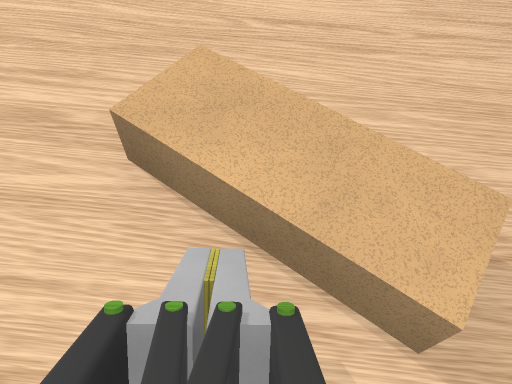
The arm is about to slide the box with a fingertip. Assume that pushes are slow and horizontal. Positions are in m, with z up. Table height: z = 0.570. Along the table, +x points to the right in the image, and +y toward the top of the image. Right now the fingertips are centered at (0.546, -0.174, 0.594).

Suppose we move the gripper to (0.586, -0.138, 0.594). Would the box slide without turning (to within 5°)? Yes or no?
No

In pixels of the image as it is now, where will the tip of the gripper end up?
(310, 201)

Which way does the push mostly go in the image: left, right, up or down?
right

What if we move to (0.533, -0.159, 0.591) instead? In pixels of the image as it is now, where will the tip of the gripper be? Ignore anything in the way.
(188, 245)

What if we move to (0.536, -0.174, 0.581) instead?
(195, 288)
